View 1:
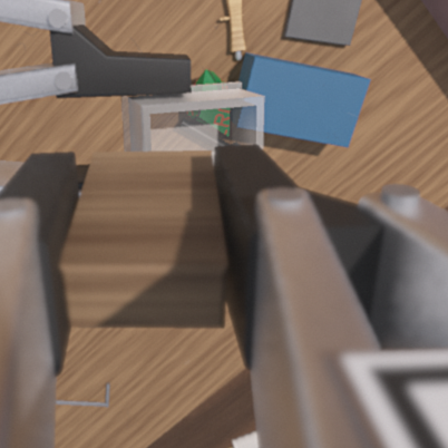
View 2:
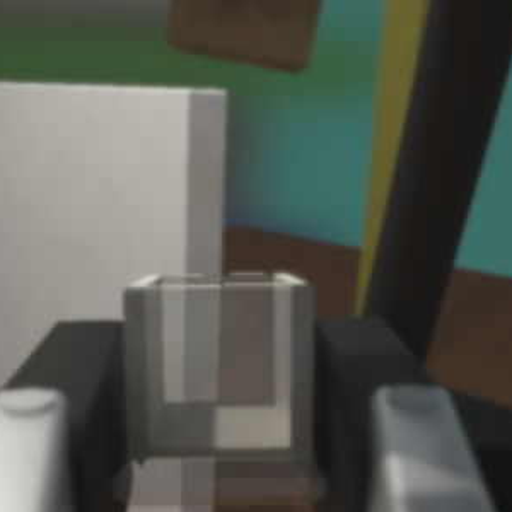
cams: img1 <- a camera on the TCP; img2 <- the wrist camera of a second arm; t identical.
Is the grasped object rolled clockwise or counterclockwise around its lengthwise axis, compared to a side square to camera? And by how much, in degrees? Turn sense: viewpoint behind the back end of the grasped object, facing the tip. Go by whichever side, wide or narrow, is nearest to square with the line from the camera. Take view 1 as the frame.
6° counterclockwise

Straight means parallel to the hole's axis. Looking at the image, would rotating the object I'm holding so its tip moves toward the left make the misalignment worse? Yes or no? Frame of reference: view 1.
No

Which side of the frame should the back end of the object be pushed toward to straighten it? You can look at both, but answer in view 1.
Right

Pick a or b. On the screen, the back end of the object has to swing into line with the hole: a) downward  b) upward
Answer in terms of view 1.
b

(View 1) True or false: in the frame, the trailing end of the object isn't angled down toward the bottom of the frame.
False

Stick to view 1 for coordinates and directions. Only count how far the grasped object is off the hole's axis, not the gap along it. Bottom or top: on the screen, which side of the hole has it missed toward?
bottom

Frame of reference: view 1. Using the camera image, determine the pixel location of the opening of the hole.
[204, 140]

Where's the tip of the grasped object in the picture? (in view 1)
[153, 175]

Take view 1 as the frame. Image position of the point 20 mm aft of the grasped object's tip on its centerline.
[149, 223]

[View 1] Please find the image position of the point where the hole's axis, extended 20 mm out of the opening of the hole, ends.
[231, 157]

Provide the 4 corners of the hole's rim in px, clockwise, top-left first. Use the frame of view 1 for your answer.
[150, 113], [257, 105], [255, 164], [152, 174]

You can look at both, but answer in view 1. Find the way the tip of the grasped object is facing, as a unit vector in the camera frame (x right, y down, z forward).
[0.05, -0.50, 0.86]

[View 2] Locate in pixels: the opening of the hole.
[217, 279]

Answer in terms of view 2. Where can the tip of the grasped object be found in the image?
[234, 55]

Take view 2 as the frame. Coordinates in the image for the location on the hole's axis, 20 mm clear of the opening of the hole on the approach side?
[216, 109]

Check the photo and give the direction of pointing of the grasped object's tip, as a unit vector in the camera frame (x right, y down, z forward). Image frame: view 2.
[-0.17, 0.88, 0.43]

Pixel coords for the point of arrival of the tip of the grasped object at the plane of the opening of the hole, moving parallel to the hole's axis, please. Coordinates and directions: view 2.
[236, 286]

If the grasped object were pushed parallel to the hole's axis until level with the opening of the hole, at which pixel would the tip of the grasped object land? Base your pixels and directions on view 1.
[134, 153]
